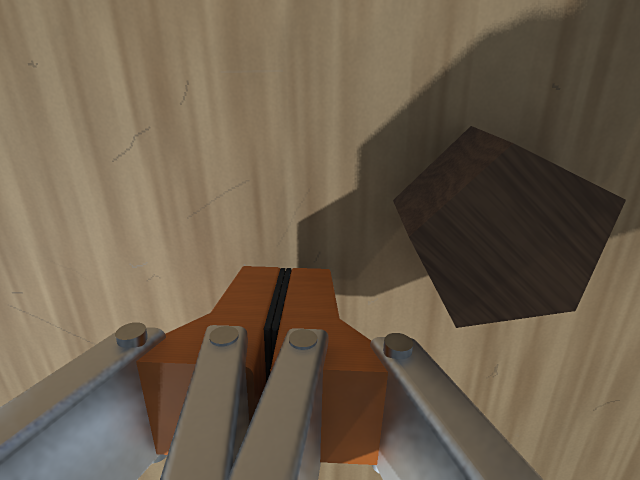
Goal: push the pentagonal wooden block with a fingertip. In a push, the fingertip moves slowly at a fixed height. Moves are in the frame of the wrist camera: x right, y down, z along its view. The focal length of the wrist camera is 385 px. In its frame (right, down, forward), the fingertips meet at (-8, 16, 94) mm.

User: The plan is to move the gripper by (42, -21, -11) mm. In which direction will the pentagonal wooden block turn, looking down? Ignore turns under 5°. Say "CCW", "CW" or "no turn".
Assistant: CW
